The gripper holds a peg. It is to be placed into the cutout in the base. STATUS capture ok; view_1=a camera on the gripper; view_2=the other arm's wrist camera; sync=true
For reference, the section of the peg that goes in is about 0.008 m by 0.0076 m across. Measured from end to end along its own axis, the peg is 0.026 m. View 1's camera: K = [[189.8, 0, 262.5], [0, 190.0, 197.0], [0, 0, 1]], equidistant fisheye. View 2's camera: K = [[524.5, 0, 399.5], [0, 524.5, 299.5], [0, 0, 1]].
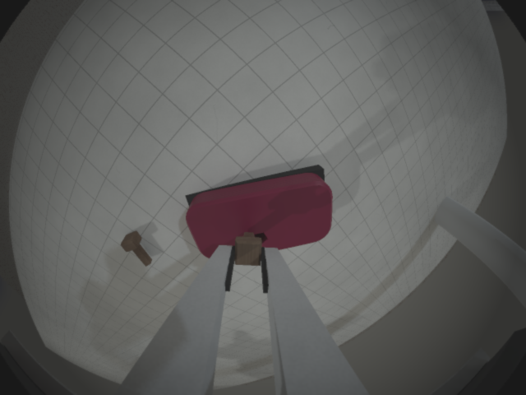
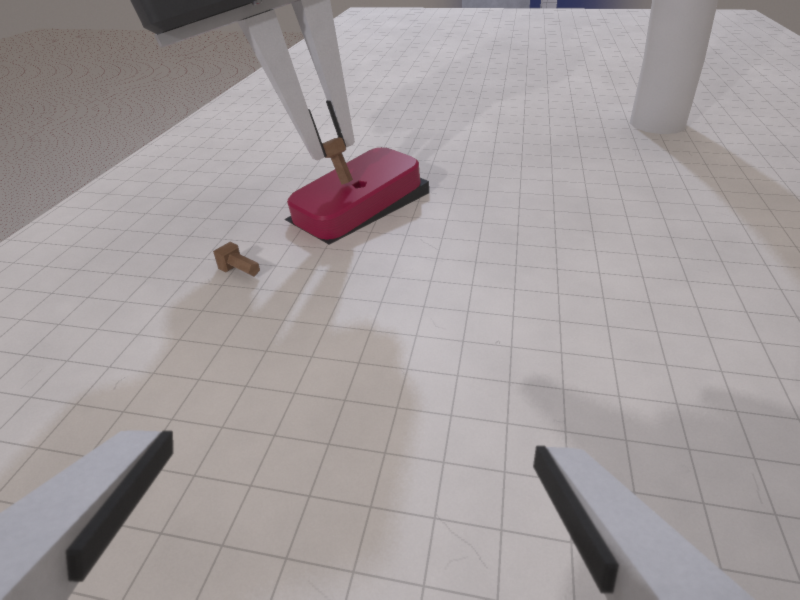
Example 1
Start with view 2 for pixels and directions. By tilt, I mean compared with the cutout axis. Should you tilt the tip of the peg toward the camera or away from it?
away
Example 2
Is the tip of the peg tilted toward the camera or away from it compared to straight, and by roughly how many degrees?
Toward the camera, 19.6°
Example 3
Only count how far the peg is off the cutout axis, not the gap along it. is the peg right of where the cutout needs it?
no
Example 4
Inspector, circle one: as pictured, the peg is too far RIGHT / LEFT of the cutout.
Left
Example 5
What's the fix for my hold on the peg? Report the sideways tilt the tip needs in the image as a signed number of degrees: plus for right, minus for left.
-12.0°
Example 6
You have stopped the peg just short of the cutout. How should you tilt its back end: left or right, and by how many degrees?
Right, 12.0°
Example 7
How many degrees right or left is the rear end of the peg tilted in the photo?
12.0° left.
